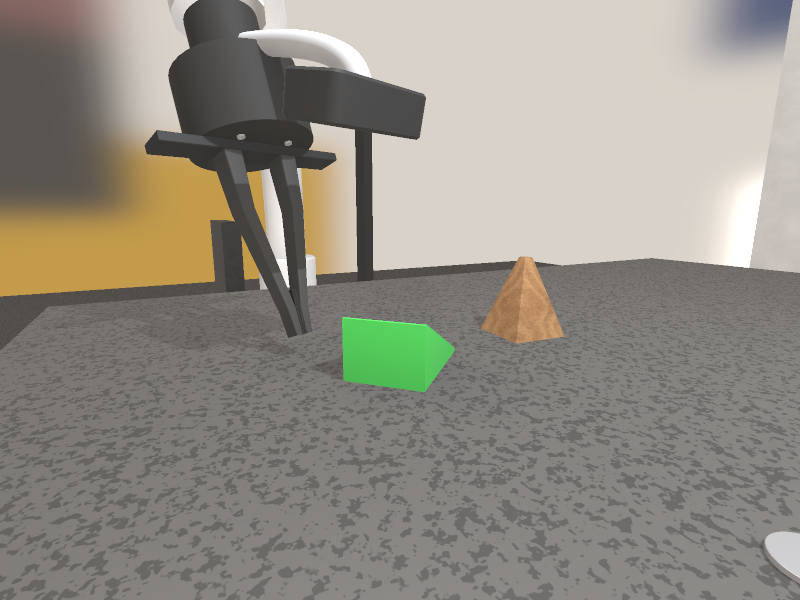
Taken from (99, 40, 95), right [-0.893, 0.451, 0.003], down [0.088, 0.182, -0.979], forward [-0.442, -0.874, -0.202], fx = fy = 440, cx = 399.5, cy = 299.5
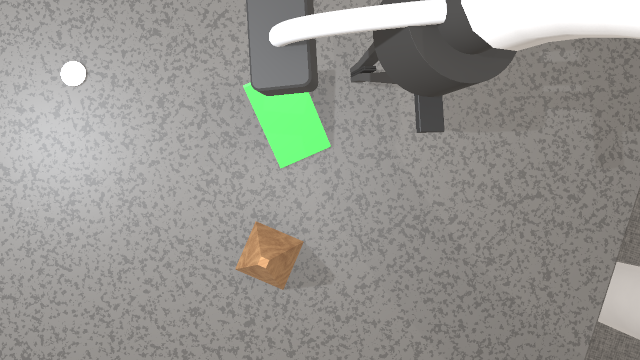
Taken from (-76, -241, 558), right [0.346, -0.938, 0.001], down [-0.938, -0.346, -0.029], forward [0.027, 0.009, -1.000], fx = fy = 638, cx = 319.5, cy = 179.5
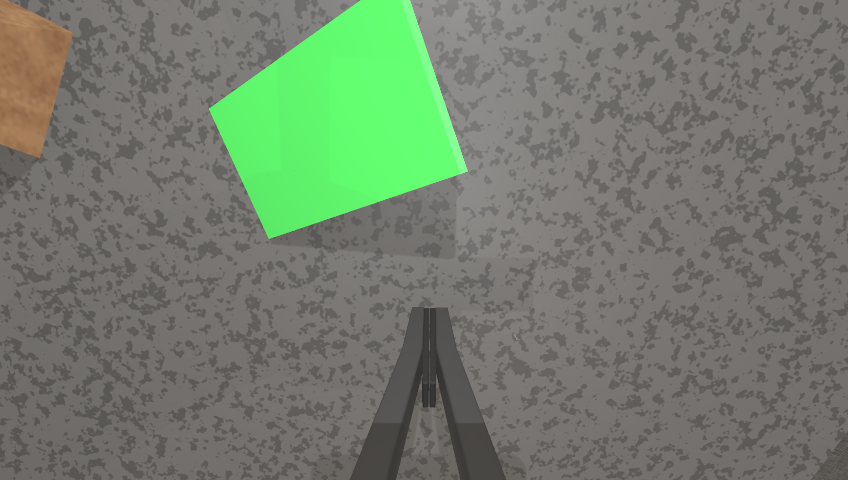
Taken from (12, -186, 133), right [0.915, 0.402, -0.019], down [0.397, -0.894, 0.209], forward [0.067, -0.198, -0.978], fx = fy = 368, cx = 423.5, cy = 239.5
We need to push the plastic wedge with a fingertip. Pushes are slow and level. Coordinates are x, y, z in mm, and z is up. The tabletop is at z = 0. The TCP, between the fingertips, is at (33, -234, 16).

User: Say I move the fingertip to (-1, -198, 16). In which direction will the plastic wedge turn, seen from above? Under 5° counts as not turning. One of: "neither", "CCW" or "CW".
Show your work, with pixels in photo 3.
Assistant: The push goes from (429, 319) to (376, 181).
In photo 3, it goes mostly up.
The center of mass is at (357, 125).
The push's line passes through the center of mass.
Pushing up, through the center of mass, slides it with almost no turn.
Answer: neither
